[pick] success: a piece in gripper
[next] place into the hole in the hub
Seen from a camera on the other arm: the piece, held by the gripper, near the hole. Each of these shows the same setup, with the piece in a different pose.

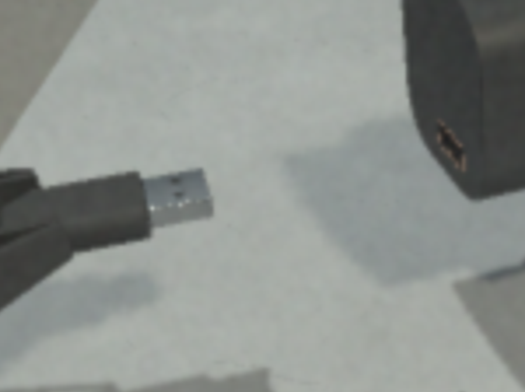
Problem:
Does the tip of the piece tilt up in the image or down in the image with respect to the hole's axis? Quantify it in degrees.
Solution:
Down, 2°
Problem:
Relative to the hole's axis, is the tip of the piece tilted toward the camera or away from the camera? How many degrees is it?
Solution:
Toward, 4°
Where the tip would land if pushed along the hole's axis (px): (438, 141)

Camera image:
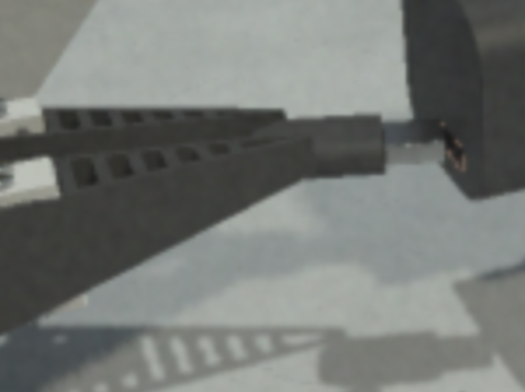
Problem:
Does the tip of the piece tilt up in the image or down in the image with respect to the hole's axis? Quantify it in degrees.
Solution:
Down, 9°
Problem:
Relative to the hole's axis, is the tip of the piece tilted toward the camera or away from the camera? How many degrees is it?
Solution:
Toward, 14°
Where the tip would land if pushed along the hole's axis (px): (451, 137)

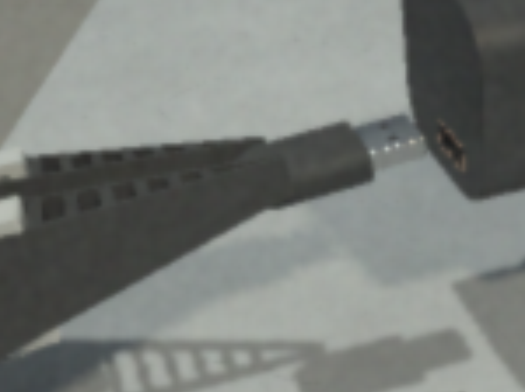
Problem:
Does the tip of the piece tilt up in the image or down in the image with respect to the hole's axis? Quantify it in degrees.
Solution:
Up, 4°
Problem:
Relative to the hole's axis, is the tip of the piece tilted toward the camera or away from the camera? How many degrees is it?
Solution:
Toward, 2°
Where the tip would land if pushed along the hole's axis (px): (443, 128)

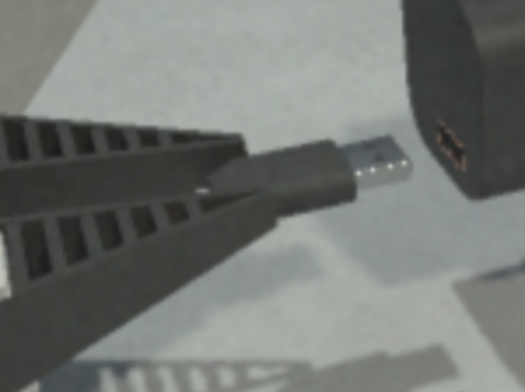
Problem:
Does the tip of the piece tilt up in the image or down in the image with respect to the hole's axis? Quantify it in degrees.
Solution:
0°
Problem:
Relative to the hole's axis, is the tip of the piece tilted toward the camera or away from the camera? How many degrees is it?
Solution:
0°
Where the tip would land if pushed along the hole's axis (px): (451, 145)

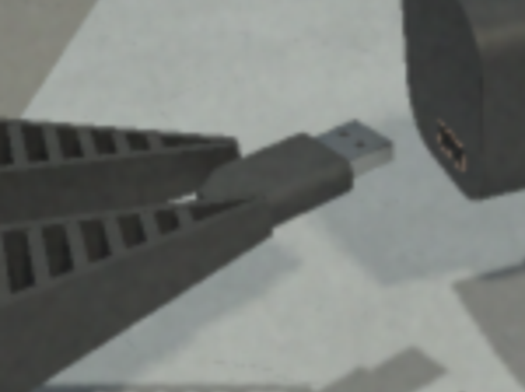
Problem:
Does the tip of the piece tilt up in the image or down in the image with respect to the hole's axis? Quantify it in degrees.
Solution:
Up, 11°
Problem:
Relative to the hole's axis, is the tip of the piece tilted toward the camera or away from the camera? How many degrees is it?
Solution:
Away, 18°
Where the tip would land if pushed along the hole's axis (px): (445, 123)

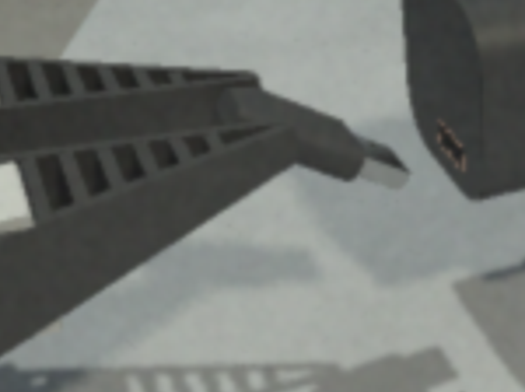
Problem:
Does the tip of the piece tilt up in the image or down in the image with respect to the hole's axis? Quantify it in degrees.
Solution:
Down, 28°
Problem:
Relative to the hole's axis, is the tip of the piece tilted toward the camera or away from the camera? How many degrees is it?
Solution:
Away, 21°
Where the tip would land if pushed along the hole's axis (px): (452, 156)

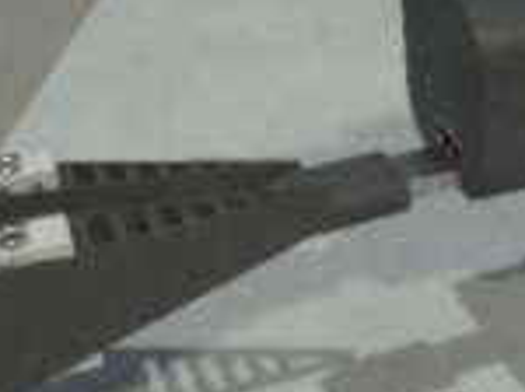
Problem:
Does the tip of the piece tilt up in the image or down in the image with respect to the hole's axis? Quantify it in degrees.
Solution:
Up, 2°
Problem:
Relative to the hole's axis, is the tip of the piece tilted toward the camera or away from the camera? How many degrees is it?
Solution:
Away, 2°
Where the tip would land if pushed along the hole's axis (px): (451, 164)

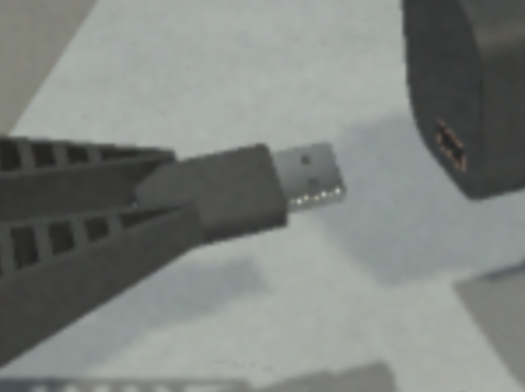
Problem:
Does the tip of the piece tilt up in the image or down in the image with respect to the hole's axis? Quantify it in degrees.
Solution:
0°
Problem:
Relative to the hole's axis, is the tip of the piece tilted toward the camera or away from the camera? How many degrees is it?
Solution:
0°
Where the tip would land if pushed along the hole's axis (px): (451, 145)
